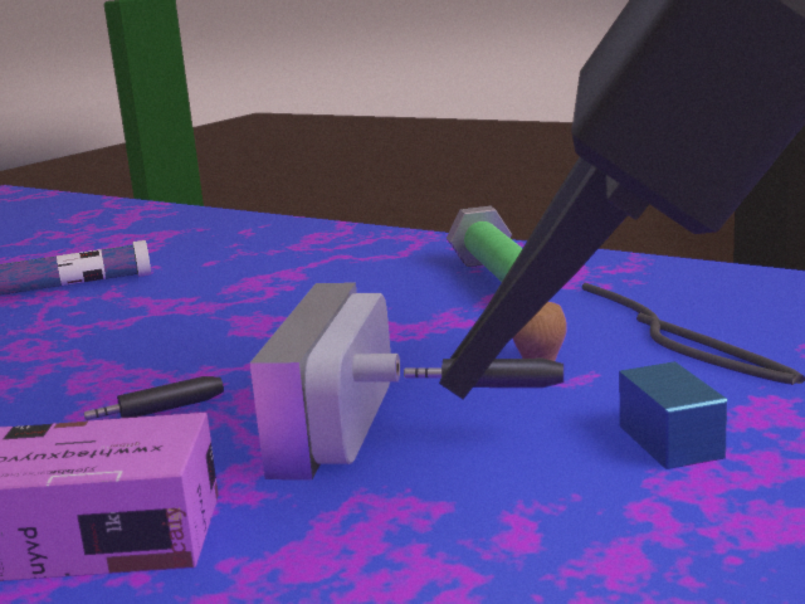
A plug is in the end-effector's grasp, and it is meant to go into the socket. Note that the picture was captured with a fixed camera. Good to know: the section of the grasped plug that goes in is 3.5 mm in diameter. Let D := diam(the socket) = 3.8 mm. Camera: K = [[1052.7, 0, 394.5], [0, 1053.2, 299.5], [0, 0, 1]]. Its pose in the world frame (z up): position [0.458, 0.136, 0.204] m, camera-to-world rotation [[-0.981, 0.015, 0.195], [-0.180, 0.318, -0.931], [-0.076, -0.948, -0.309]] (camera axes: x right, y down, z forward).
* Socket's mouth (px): x=397, y=367
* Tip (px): x=404, y=373
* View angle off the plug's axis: 79 degrees
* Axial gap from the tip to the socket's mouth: 1.6 mm
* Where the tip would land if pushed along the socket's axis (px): x=399, y=373
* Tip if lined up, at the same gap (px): x=402, y=367
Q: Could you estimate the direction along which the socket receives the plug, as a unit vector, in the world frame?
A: [1.00, 0.00, 0.00]
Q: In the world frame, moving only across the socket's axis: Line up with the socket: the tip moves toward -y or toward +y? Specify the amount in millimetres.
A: 2.7 mm +y
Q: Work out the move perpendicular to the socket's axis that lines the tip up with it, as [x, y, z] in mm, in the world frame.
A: [0.0, 2.7, 3.1]
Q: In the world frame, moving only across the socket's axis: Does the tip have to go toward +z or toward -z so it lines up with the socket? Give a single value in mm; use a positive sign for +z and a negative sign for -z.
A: 3.1
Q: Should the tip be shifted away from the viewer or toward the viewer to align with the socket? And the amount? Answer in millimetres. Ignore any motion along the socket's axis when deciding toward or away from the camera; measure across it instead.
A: Unclear from this view: probably between 9.0 mm toward and 1.0 mm away. A closer look or another angle would help.
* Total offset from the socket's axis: 4.1 mm
